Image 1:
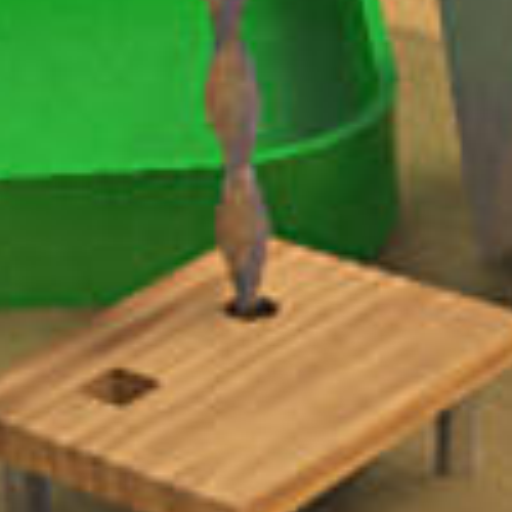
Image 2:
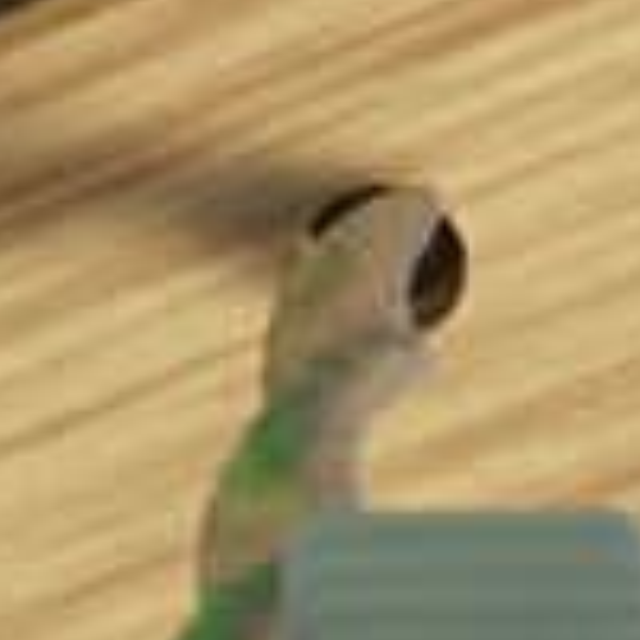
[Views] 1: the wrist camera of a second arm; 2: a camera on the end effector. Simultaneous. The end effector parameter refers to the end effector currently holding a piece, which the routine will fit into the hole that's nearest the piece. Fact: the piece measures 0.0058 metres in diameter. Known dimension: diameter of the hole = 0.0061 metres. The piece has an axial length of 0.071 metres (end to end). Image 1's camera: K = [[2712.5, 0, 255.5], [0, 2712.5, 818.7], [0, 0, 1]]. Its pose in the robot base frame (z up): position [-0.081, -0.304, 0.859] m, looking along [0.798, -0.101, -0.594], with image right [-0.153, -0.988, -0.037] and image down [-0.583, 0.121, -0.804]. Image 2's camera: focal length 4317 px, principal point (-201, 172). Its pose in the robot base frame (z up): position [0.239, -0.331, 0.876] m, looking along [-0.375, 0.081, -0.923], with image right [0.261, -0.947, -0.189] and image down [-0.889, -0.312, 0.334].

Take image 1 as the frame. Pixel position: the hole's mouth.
(251, 308)
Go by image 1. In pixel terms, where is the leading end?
(247, 303)
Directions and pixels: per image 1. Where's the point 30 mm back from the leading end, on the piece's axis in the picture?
(226, 35)
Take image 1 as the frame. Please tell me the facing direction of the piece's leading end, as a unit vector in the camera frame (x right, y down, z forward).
[0.07, 0.78, 0.63]
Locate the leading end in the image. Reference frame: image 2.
(382, 243)
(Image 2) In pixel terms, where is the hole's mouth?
(383, 265)
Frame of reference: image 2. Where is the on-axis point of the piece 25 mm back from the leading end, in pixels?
(292, 545)
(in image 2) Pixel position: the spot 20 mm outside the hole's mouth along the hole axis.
(342, 489)
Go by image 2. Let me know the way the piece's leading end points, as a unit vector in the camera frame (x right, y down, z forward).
[0.23, -0.35, 0.91]
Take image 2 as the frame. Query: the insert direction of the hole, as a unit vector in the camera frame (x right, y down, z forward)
[0.19, -0.33, 0.92]
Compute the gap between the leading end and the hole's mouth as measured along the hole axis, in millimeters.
0.3 mm
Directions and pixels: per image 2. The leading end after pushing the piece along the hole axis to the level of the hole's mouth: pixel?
(382, 240)
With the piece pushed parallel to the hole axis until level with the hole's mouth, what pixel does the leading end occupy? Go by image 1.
(247, 305)
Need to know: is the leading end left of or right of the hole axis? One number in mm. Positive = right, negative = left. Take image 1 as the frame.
-0.4
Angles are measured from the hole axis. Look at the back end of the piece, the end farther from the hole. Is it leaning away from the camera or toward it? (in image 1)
Toward it
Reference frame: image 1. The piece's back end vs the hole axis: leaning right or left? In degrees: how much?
Left, 1.8 deg
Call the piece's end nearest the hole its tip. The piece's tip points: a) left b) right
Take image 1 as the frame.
b
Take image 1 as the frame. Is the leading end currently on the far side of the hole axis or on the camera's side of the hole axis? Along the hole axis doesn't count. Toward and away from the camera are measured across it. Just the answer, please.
Far side
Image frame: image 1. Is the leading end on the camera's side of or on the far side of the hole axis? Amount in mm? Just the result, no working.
Far side, 0.8 mm
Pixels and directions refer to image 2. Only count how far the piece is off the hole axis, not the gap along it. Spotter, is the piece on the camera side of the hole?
Yes
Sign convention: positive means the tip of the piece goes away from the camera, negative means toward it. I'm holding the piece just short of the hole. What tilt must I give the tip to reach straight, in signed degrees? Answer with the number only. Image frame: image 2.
1.7
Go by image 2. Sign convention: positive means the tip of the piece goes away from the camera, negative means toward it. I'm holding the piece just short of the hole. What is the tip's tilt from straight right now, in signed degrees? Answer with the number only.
-1.7
